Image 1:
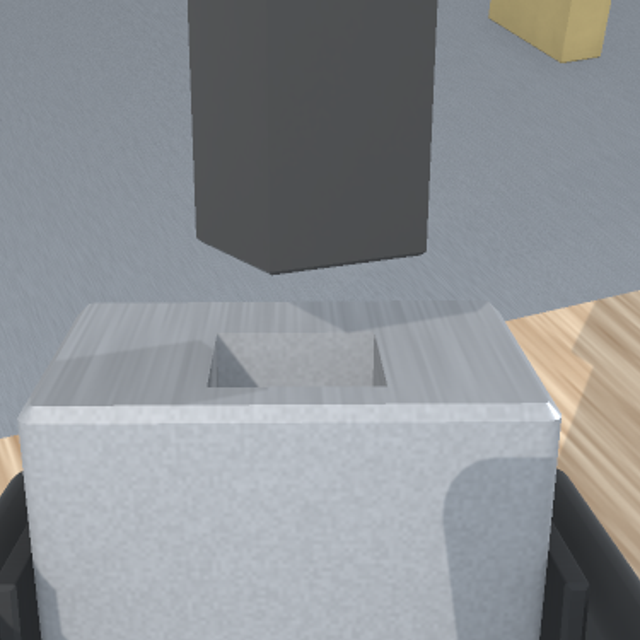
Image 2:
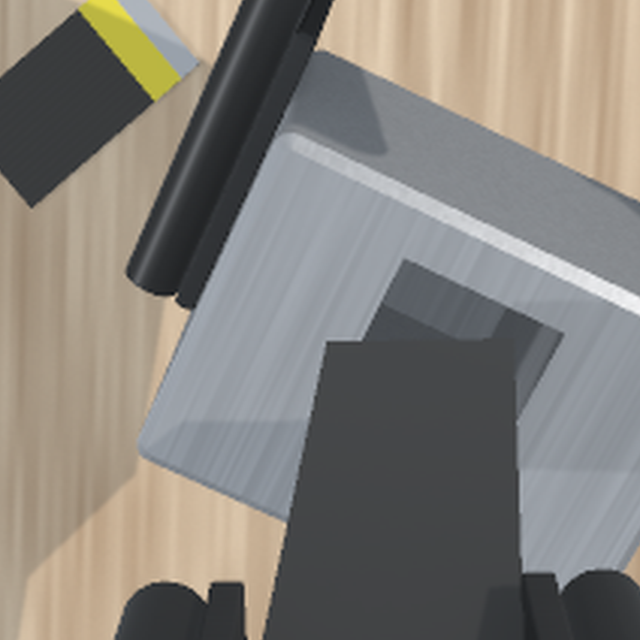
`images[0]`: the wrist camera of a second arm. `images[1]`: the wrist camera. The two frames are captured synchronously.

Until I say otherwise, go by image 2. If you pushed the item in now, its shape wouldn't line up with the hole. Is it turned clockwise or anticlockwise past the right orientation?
It's turned anticlockwise past it.

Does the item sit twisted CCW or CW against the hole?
It sits twisted 27° CCW.

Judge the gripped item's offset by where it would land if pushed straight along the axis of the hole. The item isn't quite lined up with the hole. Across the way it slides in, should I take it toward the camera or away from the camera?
toward

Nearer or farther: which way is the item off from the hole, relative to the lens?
Farther

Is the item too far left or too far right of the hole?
left

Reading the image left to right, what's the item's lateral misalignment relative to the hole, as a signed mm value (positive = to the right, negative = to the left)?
-1.8 mm

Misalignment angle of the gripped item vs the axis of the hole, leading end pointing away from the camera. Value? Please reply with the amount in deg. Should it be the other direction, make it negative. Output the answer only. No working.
0
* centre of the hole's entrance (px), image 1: (296, 357)
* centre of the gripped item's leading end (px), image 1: (307, 248)
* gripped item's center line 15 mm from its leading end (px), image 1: (307, 89)
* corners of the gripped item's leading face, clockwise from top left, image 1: (196, 241), (339, 224), (426, 255), (269, 276)
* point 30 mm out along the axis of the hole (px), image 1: (295, 43)
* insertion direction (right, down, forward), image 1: [0.01, 0.91, 0.40]
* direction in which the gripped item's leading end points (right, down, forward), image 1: [0.01, 0.92, 0.40]
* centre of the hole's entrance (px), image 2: (444, 372)
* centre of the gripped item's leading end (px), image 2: (422, 425)
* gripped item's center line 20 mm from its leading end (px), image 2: (414, 516)
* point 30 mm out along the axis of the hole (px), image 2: (439, 497)
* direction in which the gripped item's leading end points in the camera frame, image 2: [0.08, -0.43, 0.90]
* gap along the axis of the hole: 1.07 cm
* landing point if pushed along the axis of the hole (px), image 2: (424, 384)
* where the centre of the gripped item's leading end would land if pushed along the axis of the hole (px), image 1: (307, 351)

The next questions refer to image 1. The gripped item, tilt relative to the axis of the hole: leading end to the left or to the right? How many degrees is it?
0°
